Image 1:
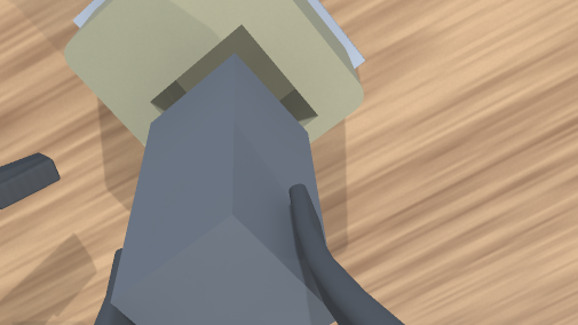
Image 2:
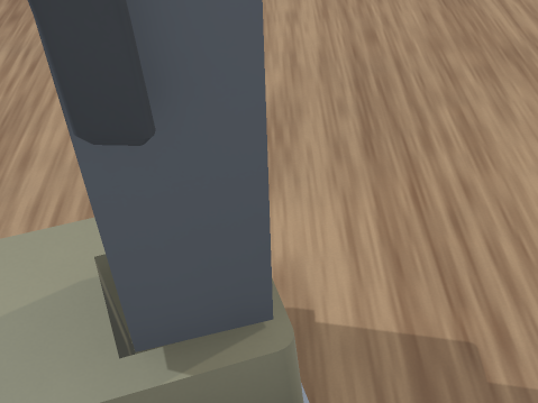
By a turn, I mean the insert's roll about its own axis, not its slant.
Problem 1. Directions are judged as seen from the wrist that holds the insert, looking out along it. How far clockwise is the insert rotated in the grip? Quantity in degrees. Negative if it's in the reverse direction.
-19
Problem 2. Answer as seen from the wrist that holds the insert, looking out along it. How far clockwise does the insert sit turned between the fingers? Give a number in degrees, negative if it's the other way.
-19
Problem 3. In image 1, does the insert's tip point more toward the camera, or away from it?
Away
